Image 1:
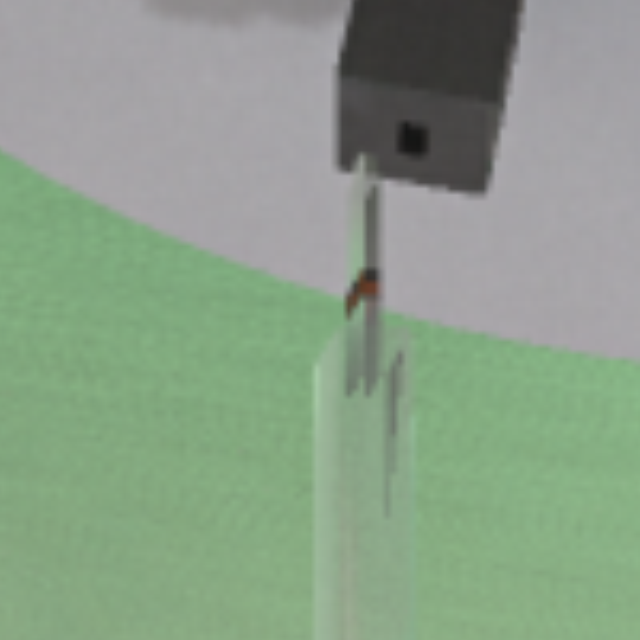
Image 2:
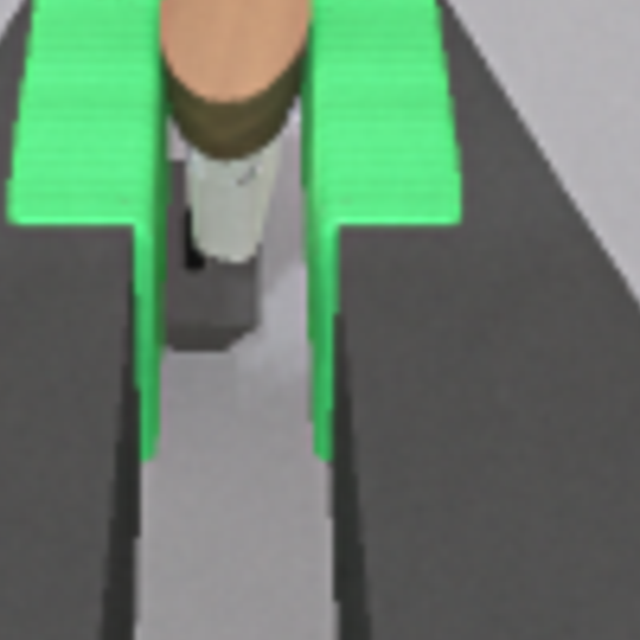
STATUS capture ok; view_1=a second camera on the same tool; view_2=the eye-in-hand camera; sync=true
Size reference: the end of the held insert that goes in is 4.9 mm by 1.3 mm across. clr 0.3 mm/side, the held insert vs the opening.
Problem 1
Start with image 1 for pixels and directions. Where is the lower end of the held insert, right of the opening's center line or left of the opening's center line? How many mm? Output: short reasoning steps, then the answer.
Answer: Leading end at (363, 160), opening at (412, 141)
Gap along the axis ≈ 2.2 mm
Pushed straight in, it lands at (369, 134)
Its miss has a component of 44.1 px left
Scale that way ≈ 13.58 px/mm
Offset = 44.1 / 13.58 = 3.2 mm
Final answer: left, 3.2 mm
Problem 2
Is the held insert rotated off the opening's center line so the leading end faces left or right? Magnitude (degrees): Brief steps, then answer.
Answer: Leading end at (363, 160)
30 mm back along its center line: (363, 551)
If it were straight, that would be at (277, 543)
The difference has a component of 85.6 px right
At about 14.46 px/mm, that's 85.6 / 14.46 = 5.9 mm
Its rear end leans asin(5.9 / 30) = 11° that way, so its leading end points left
Final answer: left, 11°
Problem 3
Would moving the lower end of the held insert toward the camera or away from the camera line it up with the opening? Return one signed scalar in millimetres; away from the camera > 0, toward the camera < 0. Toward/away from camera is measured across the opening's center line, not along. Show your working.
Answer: Image 1: leading end at (363, 160), opening at (412, 141)
Image 2: leading end at (235, 236), opening at (195, 240)
Let g be the gap along the axis, d the offset away from image 1's camera, and s the offset to the right in image 1
s ≈ -3.2 mm
In image 1 it looks 2.1 mm out along the axis: 0.9 g + 0.44 d = 2.1
In image 2 it looks 2.7 mm out along the axis: 0.27 g + 0.78 d - 0.57 s = 2.7
Solving: g = 2.1 mm, d = 0.4 mm
Final answer: -0.4
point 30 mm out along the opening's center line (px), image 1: (330, 522)
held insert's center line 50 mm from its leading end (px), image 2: (235, 93)
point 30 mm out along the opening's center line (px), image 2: (265, 164)
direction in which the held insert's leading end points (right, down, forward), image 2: [0.00, 0.36, 0.93]
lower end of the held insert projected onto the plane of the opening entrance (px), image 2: (230, 241)
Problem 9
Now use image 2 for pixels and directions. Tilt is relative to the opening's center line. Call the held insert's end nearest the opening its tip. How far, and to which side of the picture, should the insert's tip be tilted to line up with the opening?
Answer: 11° to the left
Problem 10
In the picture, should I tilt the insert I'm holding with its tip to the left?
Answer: Yes
